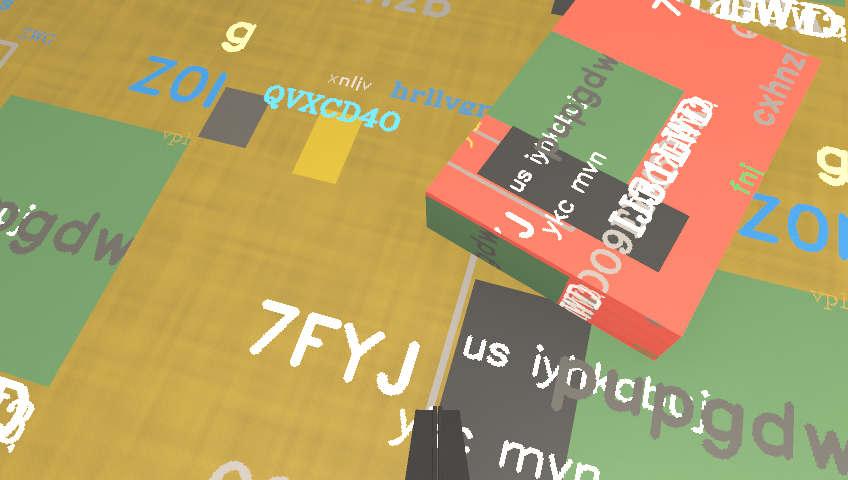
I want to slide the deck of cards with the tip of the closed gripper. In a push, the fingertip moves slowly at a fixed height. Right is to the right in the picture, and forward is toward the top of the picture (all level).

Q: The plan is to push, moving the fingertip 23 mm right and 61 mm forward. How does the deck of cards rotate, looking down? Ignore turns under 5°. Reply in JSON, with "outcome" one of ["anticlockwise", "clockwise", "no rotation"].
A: {"outcome": "clockwise"}
